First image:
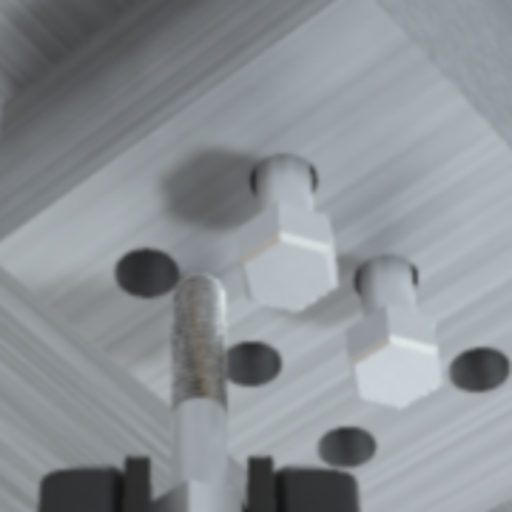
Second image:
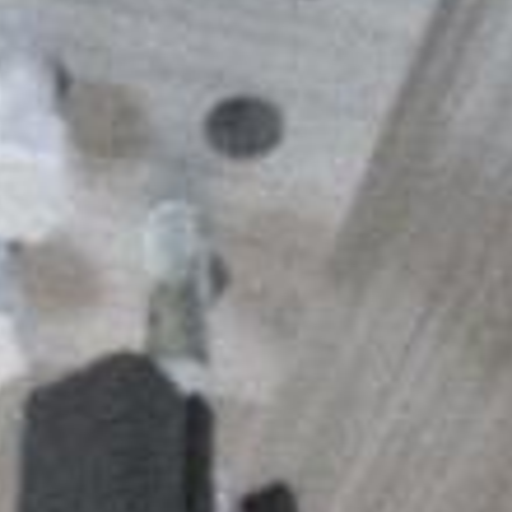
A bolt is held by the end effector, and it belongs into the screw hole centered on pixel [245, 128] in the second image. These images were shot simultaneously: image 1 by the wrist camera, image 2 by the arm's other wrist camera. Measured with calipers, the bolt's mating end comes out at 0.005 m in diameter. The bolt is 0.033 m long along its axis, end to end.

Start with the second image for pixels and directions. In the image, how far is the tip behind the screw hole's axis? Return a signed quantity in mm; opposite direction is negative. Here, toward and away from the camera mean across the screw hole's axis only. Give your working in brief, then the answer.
The second image: tip at [179, 226], screw hole at [245, 128]
The first image: tip at [199, 292], screw hole at [251, 364]
Let g be the gap along the axis, d the offset away from the second image's camera, and s the offset to the right in the second image
s ≈ -4.9 mm
In the second image it looks 7.1 mm out along the axis: 0.62 g + 0.78 d + 0.02 s = 7.1
In the first image it looks -6.8 mm out along the axis: 0.68 g - 0.42 d + 0.6 s = -6.8
Solving: g = 0.0 mm, d = 9.2 mm
Answer: +9.2
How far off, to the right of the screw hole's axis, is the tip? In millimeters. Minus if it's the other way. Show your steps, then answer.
Tip at [179, 226], screw hole at [245, 128]
Gap along the axis ≈ 0.1 mm
Pushed straight in, it lands at [179, 225]
Its miss has a component of 67.1 px to the left
Scale that way ≈ 13.62 px/mm
Offset = 67.1 / 13.62 = 4.9 mm
Answer: -4.9
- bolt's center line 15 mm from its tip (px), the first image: [199, 404]
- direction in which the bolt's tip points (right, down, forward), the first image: [0.00, -0.71, 0.70]
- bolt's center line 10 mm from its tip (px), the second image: [178, 317]
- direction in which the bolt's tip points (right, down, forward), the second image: [0.00, -0.71, 0.70]
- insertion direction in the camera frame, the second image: [0.00, -0.71, 0.70]
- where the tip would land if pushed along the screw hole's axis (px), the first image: [199, 292]
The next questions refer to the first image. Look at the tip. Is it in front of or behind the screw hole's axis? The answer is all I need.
in front
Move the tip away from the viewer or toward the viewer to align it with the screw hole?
away
